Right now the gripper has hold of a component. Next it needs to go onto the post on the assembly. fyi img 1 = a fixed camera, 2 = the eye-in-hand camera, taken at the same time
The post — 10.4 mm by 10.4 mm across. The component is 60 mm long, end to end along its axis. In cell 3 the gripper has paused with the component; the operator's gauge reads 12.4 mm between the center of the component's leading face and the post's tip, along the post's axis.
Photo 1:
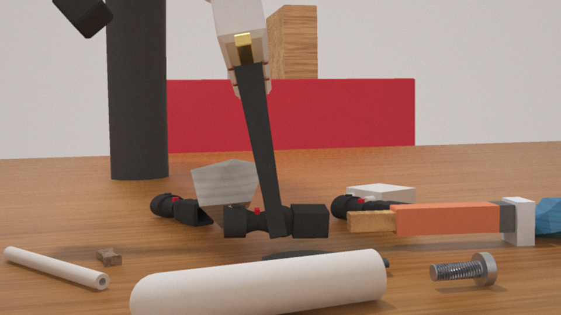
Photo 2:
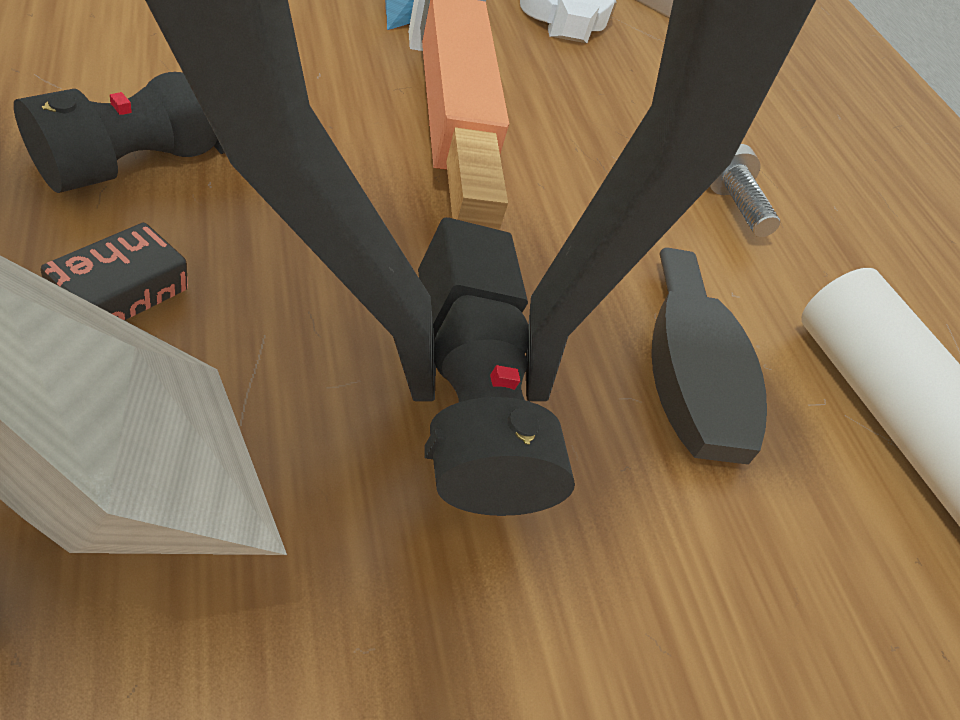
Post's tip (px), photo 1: [348, 221]
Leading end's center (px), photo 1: [326, 220]
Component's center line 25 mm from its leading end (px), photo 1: [284, 221]
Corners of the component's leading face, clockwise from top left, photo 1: [324, 203], [330, 212], [328, 238], [323, 228]
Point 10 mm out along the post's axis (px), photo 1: [331, 222]
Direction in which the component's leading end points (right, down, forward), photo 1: [0.99, 0.01, 0.13]
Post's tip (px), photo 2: [480, 218]
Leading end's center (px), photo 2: [464, 252]
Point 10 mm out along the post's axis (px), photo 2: [484, 247]
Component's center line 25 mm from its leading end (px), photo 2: [479, 336]
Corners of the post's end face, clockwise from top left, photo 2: [463, 197], [508, 203], [497, 237], [453, 232]
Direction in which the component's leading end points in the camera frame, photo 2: [-0.13, -0.74, 0.66]
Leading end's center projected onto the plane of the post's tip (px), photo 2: [460, 214]
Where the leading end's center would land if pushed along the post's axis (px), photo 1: [347, 220]
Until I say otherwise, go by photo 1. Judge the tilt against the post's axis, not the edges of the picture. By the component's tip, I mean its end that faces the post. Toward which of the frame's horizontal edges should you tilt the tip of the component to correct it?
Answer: Toward the top edge
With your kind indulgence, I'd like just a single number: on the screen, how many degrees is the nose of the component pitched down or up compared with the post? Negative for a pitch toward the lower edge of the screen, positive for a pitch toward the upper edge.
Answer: -1.5°
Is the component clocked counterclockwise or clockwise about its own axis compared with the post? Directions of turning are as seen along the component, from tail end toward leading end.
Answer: Clockwise
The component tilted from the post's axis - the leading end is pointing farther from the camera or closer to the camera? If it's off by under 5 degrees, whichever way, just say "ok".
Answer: ok
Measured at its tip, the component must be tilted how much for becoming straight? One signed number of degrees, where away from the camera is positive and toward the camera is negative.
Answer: -2.3°
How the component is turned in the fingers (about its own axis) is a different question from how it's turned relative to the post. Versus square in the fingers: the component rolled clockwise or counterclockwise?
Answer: Clockwise
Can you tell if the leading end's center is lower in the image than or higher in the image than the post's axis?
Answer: Higher
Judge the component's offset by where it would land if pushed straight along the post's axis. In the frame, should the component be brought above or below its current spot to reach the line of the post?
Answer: Below
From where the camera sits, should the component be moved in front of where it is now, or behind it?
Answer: in front
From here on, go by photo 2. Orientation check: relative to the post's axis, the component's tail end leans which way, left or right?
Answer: Right
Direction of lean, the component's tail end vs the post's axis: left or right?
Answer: Right
